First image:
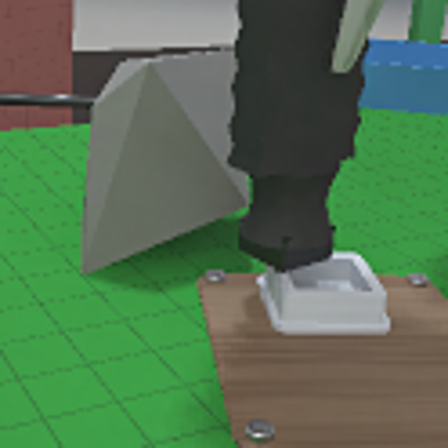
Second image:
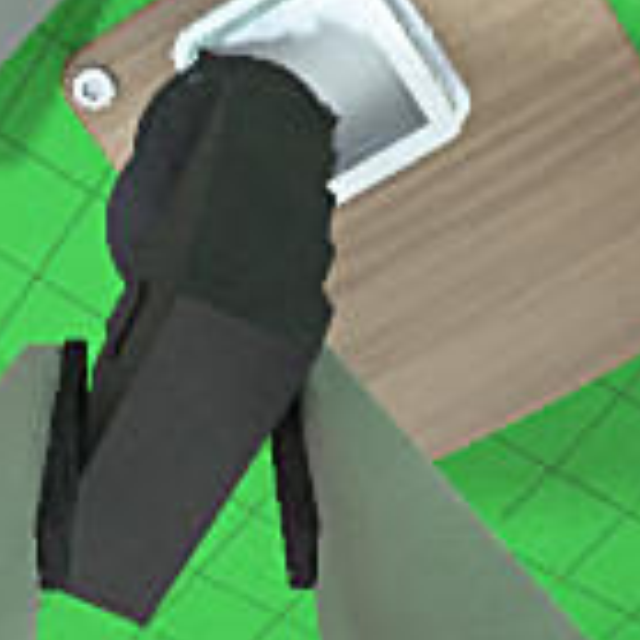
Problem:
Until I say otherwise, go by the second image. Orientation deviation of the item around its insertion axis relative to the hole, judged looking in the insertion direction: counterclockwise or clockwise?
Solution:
counterclockwise

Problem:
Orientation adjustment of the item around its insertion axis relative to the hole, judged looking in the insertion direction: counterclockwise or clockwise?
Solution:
clockwise

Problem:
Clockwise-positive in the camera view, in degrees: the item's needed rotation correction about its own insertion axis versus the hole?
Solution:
31°

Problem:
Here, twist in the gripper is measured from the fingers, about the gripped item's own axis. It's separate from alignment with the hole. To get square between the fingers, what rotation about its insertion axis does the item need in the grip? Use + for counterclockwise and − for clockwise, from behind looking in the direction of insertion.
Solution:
25°

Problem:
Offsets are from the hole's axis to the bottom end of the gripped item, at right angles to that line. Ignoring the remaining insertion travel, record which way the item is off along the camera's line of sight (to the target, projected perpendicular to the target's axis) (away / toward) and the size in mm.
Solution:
Away, 4.4 mm

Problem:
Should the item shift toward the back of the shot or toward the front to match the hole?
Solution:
Toward the front

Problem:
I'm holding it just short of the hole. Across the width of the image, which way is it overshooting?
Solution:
To the left.

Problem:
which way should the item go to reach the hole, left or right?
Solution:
right
